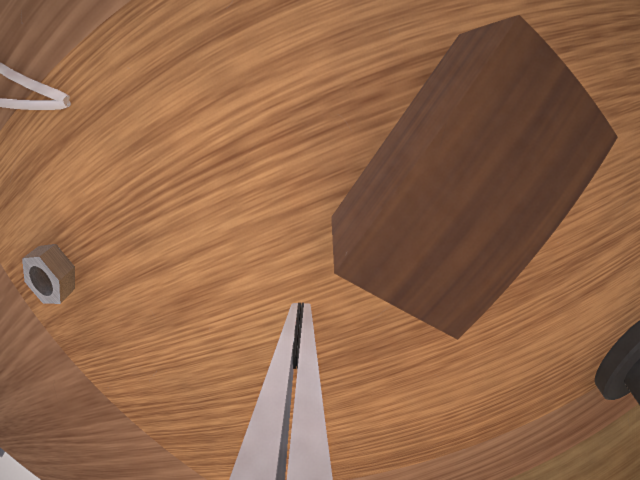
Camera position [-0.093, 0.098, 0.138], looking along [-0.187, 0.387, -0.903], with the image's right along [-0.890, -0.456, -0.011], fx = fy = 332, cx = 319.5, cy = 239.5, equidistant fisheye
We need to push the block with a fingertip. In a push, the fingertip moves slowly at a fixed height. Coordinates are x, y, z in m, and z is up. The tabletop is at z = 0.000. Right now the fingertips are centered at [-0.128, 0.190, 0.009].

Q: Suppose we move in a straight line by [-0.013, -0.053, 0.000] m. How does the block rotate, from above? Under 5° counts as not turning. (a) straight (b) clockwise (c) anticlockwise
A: a
